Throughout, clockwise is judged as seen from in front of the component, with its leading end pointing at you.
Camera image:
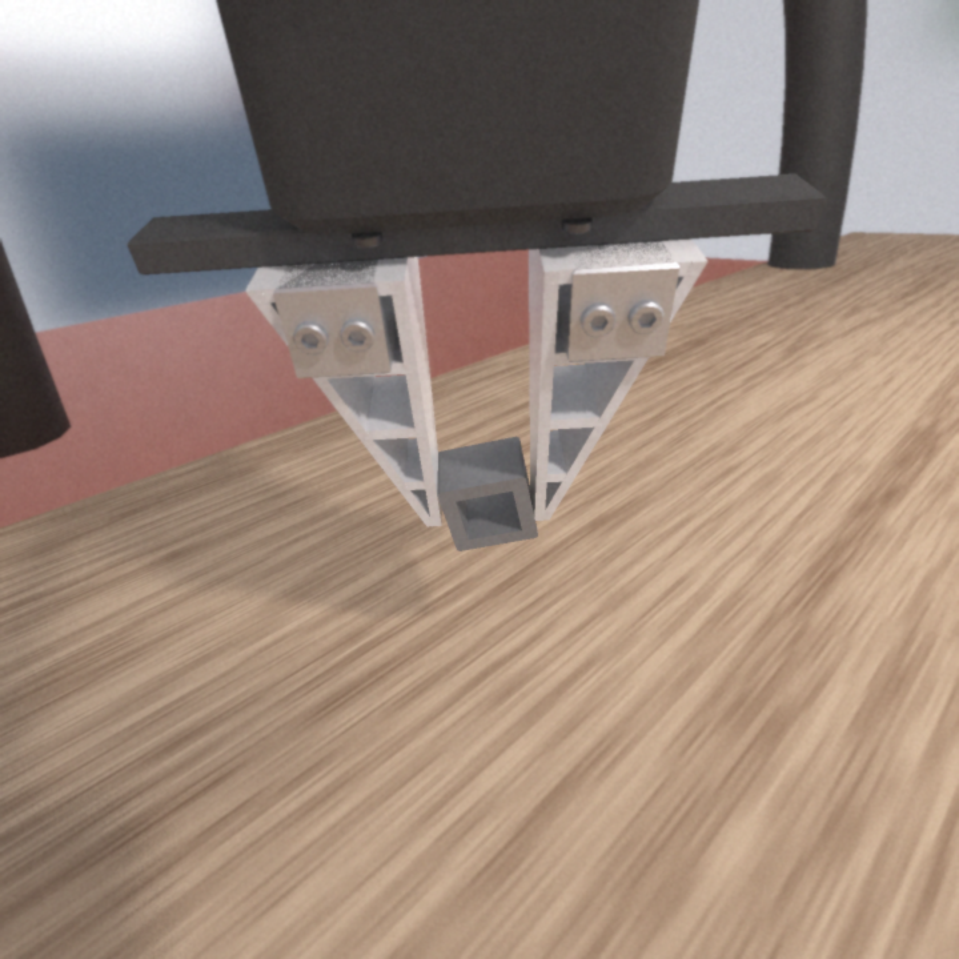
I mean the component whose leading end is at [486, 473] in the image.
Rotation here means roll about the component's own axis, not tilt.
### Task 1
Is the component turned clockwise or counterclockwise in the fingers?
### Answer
clockwise
